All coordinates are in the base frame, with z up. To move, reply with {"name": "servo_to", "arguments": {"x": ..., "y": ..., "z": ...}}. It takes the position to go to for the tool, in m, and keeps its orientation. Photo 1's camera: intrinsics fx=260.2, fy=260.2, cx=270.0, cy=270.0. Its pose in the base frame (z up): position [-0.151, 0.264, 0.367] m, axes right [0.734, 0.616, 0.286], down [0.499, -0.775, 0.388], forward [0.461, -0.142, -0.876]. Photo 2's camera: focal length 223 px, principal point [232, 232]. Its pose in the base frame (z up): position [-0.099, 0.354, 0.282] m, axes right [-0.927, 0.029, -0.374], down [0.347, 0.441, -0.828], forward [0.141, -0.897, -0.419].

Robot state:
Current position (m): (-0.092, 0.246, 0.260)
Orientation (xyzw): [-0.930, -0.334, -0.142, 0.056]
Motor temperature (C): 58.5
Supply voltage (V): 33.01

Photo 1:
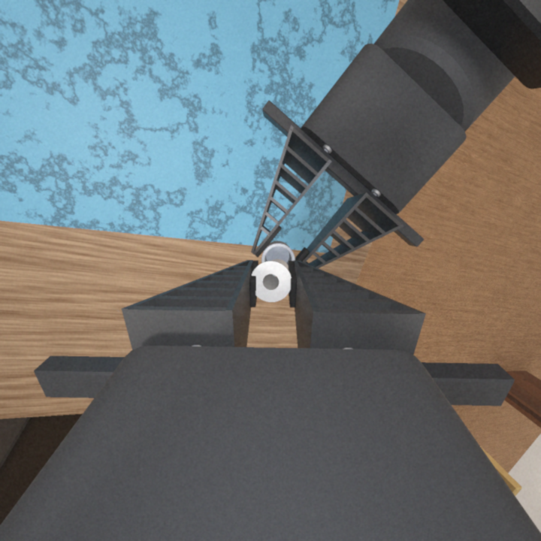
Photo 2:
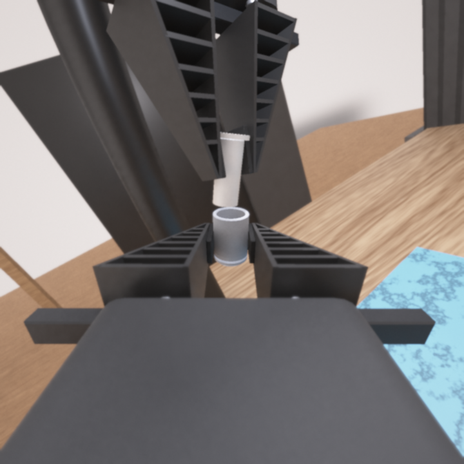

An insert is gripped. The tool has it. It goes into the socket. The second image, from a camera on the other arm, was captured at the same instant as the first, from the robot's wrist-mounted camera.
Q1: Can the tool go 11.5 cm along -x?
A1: {"name": "servo_to", "arguments": {"x": -0.207, "y": 0.246, "z": 0.260}}
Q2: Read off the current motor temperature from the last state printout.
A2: 58.5 C
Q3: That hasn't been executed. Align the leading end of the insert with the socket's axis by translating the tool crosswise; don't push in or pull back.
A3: {"name": "servo_to", "arguments": {"x": -0.095, "y": 0.250, "z": 0.259}}
